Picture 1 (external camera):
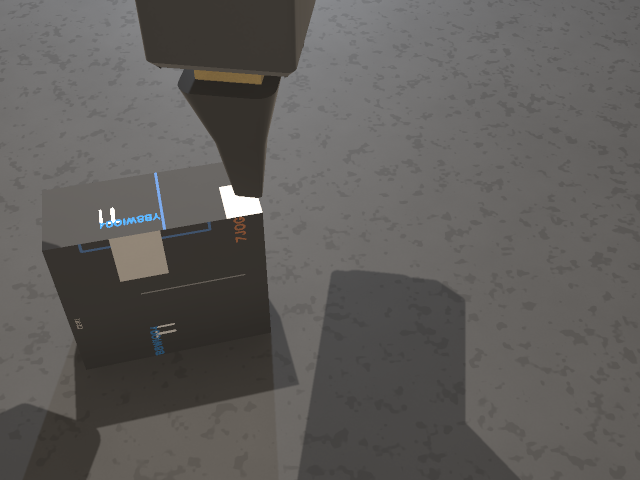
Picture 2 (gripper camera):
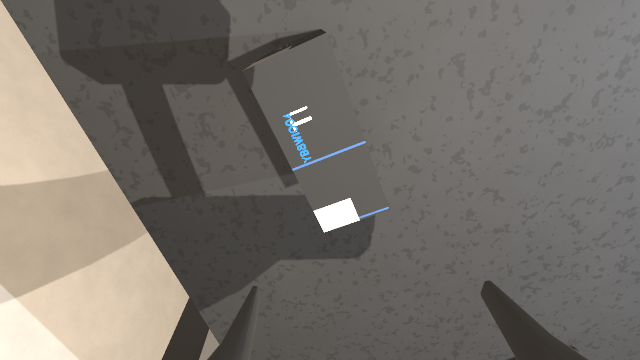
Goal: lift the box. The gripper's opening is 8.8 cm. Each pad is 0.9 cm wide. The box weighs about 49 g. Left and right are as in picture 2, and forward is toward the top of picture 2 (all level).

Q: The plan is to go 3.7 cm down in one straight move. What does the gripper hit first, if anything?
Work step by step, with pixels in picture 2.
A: Path of the gripper's tip: [371, 289] to [358, 230]
Height above the table: 10.7 cm to 7.0 cm
Nothing is in the way.
Answer: Nothing
